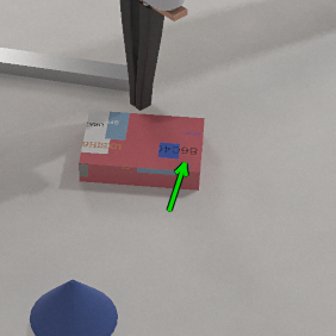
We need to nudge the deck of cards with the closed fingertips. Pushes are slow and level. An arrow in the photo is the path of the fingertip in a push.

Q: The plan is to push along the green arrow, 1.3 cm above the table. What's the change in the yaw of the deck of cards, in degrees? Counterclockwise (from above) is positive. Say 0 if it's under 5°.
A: 20
